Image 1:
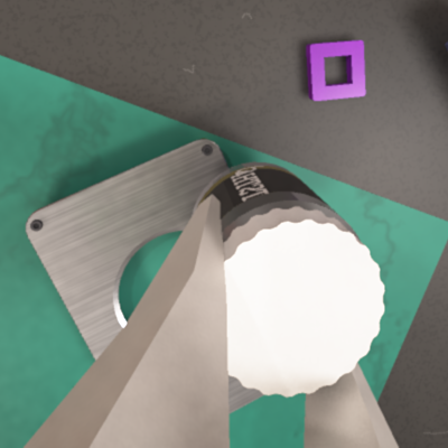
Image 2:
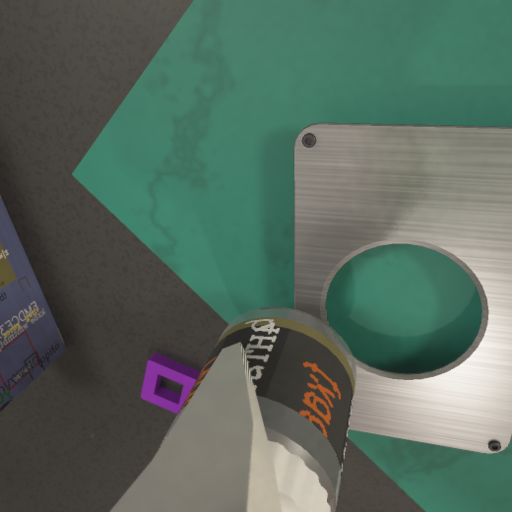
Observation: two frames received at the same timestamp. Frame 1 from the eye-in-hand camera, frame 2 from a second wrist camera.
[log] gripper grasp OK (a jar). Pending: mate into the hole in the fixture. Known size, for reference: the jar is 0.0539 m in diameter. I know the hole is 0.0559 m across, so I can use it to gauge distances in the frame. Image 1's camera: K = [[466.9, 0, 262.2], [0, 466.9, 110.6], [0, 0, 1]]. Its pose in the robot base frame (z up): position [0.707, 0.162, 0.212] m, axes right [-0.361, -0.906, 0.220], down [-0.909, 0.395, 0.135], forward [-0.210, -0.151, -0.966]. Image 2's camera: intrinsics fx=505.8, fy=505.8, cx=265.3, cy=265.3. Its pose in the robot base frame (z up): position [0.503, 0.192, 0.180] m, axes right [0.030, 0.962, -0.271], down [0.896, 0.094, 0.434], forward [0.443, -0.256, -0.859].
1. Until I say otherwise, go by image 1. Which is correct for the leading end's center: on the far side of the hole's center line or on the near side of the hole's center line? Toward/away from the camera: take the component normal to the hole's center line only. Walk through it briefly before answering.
Image 1: leading end at (254, 223), hole at (183, 290)
Image 2: leading end at (286, 363), hole at (400, 314)
Let g be the gap along the axis, d the offset away from image 1's camera, and s the offset to the right in image 1
s ≈ 37.4 mm
In image 1 it looks -21.4 mm out along the axis: 0.48 g + 0.86 d - 0.15 s = -21.4
In image 2 it looks 23.2 mm out along the axis: 0.52 g - 0.85 d - 0.12 s = 23.2
Solving: g = 12.1 mm, d = -25.1 mm
So: near side

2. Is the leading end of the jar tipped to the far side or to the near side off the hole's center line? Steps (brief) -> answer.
If it were straight, the jar would be seen about 24° from end-on
It's seen about 22° from end-on
Its rear end leans 24 - 22 = 2° to the near side, so its leading end points to the far side
So: far side

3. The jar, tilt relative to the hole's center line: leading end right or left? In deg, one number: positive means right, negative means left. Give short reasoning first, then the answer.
Leading end at (254, 223)
50 mm back along its center line: (281, 276)
If it were straight, that would be at (286, 280)
The difference has a component of 3.5 px left
At about 3.11 px/mm, that's 3.5 / 3.11 = 1.1 mm
Its rear end leans asin(1.1 / 50) = 1° that way, so its leading end points right
So: 1
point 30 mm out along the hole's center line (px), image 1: (187, 330)
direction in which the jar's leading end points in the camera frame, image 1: [-0.19, -0.10, 0.98]
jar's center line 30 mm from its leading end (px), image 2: (266, 420)
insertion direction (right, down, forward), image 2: [0.27, -0.43, 0.86]
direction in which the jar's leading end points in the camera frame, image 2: [0.25, -0.47, 0.84]
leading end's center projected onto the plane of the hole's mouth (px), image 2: (293, 344)
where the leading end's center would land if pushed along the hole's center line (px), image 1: (248, 213)
